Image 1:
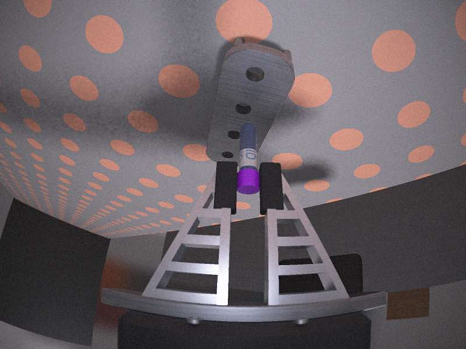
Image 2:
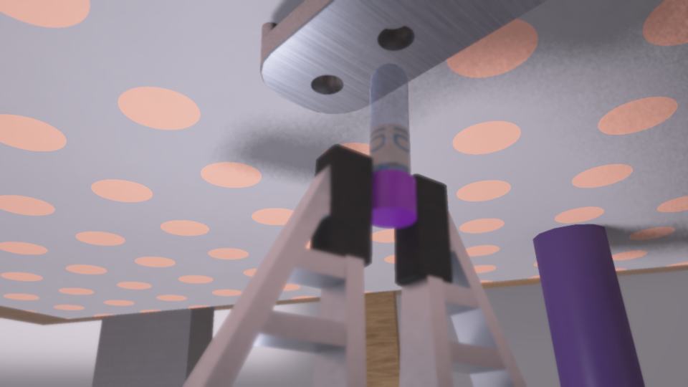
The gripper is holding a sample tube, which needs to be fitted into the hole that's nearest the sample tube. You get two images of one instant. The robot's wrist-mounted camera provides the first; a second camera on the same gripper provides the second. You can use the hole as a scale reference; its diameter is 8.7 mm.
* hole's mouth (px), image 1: (243, 108)
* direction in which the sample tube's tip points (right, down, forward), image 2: [0.03, -0.89, 0.45]
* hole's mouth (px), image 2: (396, 38)
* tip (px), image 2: (389, 68)
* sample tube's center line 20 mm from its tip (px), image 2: (389, 145)
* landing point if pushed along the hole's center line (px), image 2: (385, 31)

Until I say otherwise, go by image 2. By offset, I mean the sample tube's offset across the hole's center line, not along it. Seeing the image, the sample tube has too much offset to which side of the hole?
The left

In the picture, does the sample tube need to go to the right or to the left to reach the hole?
It needs to go to the right.
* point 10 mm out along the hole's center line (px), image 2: (399, 73)

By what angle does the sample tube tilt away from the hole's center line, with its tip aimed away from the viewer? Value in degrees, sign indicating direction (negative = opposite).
4

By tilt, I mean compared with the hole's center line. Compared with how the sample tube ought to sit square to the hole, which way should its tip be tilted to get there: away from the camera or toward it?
Toward it
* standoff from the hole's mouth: 10.4 mm

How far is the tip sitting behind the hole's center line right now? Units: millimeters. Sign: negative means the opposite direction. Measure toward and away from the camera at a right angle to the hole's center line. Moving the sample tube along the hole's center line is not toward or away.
-2.8

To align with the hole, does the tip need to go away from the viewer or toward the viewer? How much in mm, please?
away, 2.8 mm
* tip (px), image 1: (247, 124)

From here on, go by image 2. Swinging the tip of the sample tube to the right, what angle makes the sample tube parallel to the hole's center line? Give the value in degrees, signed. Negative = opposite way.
-3
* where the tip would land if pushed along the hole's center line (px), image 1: (249, 110)

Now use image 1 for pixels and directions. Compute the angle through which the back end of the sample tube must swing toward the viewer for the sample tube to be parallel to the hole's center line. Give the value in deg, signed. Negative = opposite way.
1
